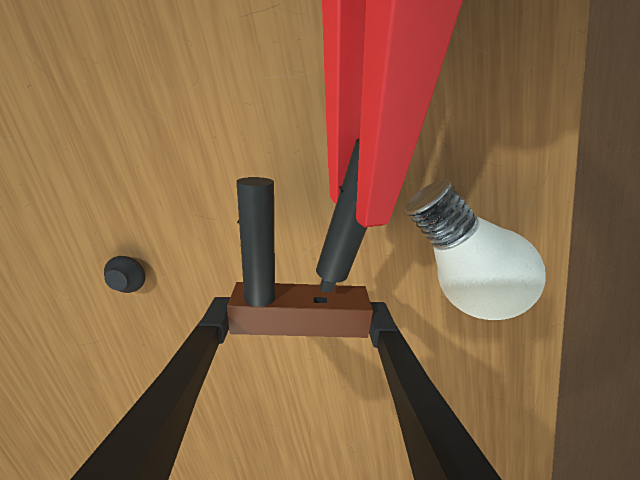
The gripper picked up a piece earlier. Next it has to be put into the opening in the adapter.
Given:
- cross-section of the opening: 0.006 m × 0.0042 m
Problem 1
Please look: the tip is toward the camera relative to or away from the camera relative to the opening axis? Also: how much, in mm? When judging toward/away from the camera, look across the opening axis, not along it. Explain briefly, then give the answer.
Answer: Tip at (326, 289), opening at (320, 300)
Gap along the axis ≈ 8.4 mm
Pushed straight in, it lands at (324, 304)
Its miss has a component of 4.2 px toward the camera
Scale that way ≈ 1.43 px/mm
Offset = 4.2 / 1.43 = 2.9 mm
So: toward, 2.9 mm
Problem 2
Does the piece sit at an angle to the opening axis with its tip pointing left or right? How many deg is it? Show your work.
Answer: Tip at (326, 289)
30 mm back along its center line: (346, 232)
If it were straight, that would be at (331, 225)
The difference has a component of 14.8 px right
At about 2.66 px/mm, that's 14.8 / 2.66 = 5.6 mm
Its rear end leans asin(5.6 / 30) = 11° that way, so its tip points left
So: left, 11°
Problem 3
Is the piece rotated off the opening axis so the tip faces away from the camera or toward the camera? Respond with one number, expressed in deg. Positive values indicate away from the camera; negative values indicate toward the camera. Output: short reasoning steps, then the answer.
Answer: If it were straight, the piece would be seen about 54° from end-on
It's seen about 47° from end-on
Its rear end leans 54 - 47 = 7° toward the camera, so its tip points away from the camera
So: 7
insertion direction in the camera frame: [-0.06, 0.89, 0.45]
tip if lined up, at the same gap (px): (321, 284)
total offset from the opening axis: 3.7 mm
